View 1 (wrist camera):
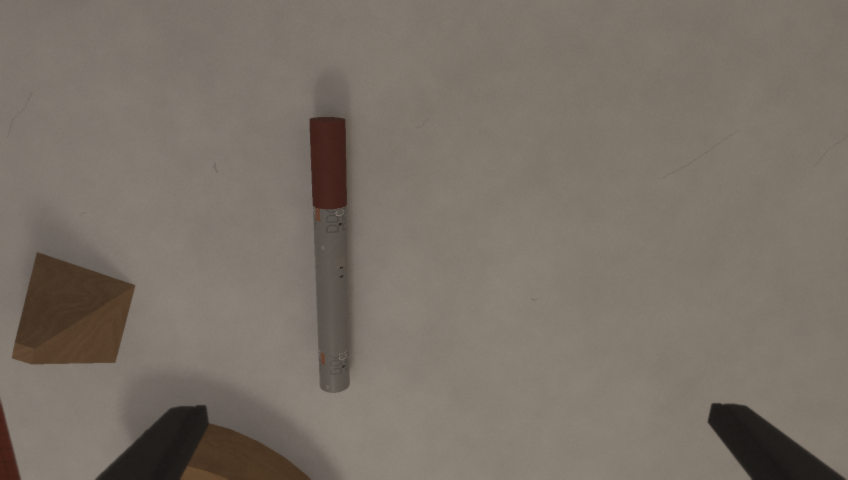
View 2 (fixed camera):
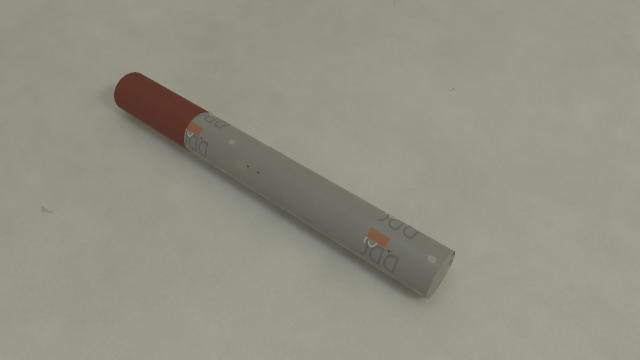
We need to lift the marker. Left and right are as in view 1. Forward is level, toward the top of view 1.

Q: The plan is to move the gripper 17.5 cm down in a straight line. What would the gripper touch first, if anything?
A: The marker
